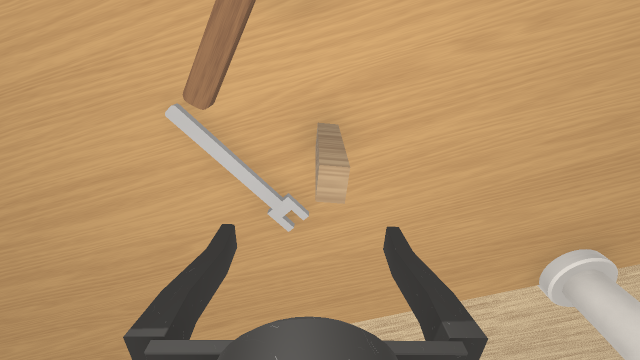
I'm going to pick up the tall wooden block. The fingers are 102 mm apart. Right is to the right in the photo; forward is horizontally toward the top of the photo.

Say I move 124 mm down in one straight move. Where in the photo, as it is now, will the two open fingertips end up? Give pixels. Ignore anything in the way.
(264, 164) and (359, 166)

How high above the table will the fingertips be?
17 mm

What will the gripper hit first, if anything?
The tall wooden block
